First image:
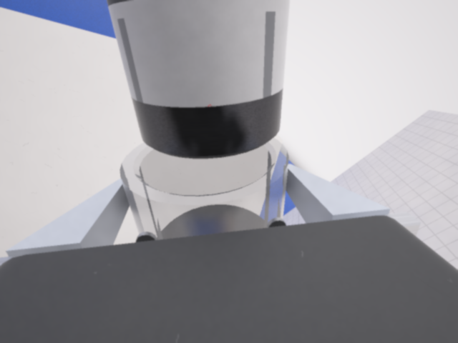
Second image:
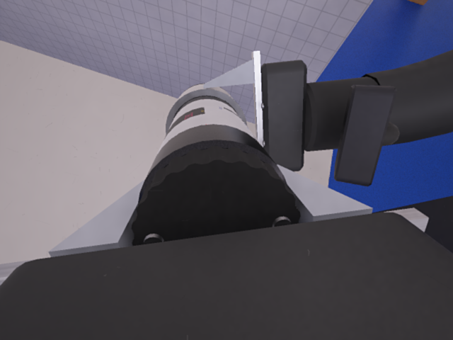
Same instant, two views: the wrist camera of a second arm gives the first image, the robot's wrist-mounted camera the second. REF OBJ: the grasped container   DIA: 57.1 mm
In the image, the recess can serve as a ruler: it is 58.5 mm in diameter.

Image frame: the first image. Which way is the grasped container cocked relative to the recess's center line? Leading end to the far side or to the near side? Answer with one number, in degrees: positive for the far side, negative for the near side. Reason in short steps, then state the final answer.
If it were straight, the grasped container would be seen about 69° from end-on
It's seen about 69° from end-on
Its back end leans 69 - 69 = 0°
Final answer: 0
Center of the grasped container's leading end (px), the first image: [211, 128]
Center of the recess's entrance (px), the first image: [206, 153]
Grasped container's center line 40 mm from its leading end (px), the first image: [202, 18]
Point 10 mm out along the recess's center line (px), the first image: [204, 132]
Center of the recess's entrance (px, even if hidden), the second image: [207, 131]
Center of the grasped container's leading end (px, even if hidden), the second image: [207, 131]
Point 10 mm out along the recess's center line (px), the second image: [207, 134]
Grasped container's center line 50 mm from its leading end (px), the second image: [209, 151]
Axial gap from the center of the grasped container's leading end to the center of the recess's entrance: 11.4 mm
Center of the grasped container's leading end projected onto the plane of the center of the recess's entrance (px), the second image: [206, 127]
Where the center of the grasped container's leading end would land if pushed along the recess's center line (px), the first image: [213, 152]
